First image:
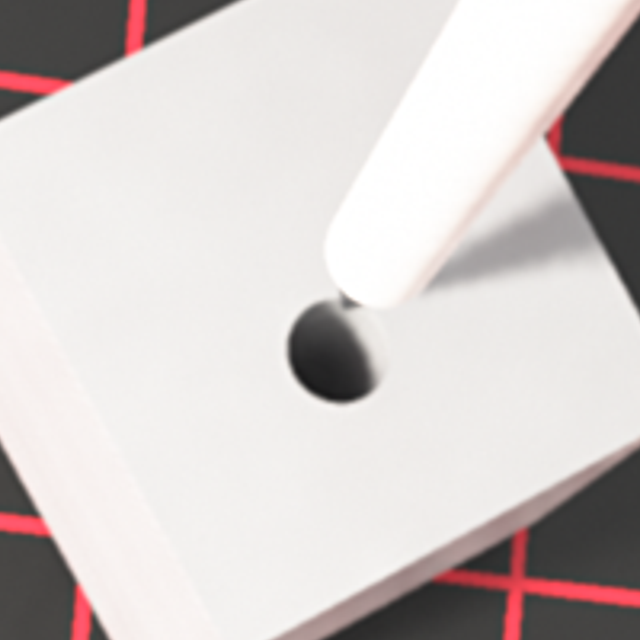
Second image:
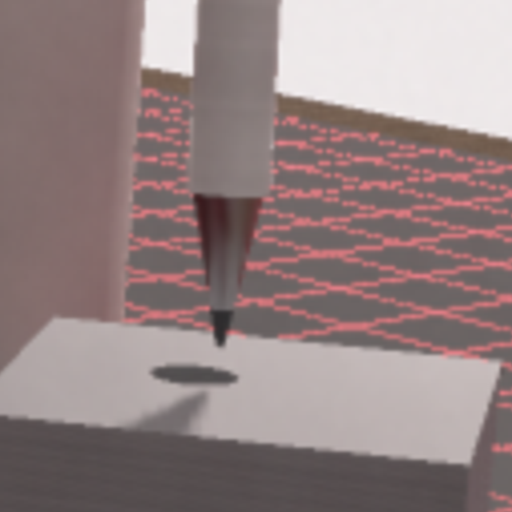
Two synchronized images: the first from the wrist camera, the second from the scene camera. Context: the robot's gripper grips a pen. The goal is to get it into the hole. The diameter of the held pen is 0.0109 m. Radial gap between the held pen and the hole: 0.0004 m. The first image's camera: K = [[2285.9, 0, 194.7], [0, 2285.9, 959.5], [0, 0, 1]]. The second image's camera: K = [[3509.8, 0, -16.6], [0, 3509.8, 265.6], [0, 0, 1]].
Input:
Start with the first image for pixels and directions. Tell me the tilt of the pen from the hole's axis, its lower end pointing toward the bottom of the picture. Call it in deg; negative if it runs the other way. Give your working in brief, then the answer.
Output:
Lower end at (346, 304)
50 mm back along its center line: (447, 154)
If it were straight, that would be at (469, 127)
The difference has a component of 28.2 px toward the bottom of the picture
At about 11.45 px/mm, that's 28.2 / 11.45 = 2.5 mm
Its rear end leans asin(2.5 / 50) = 3° that way, so its lower end points toward the top of the picture
Answer: -3
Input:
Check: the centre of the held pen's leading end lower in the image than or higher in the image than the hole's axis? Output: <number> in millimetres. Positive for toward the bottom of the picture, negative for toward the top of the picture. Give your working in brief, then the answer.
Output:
Lower end at (346, 304), hole at (338, 351)
Gap along the axis ≈ 4.5 mm
Pushed straight in, it lands at (337, 317)
Its miss has a component of 34.0 px toward the top of the picture
Scale that way ≈ 9.01 px/mm
Offset = 34.0 / 9.01 = 3.8 mm
Answer: -3.8
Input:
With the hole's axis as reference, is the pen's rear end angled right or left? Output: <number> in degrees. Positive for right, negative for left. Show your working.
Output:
Lower end at (346, 304)
50 mm back along its center line: (447, 154)
If it were straight, that would be at (469, 127)
The difference has a component of 22.4 px left
At about 11.25 px/mm, that's 22.4 / 11.25 = 2.0 mm
Its rear end leans asin(2.0 / 50) = 2° that way, so its lower end points right
Answer: -2
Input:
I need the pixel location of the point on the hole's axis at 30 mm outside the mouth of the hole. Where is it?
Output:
(403, 262)
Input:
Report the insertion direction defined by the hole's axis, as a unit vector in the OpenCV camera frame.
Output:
[-0.15, 0.02, 0.99]
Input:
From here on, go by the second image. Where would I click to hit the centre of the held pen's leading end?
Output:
(219, 347)
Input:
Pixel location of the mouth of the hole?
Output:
(194, 375)
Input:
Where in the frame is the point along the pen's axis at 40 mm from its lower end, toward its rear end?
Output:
(236, 42)
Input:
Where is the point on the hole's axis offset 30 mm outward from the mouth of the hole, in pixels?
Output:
(210, 151)
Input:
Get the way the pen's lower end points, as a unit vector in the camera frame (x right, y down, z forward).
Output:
[-0.05, 0.99, 0.14]
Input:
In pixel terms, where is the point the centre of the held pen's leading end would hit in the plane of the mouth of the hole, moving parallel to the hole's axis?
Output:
(217, 380)
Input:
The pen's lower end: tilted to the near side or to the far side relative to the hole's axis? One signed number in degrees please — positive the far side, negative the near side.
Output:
-4
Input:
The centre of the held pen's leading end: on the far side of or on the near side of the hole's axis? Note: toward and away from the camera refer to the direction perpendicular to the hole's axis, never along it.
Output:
Near side
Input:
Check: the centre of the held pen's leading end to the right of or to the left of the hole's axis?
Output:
Right
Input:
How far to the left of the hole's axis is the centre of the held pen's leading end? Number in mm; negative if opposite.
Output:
-3.1
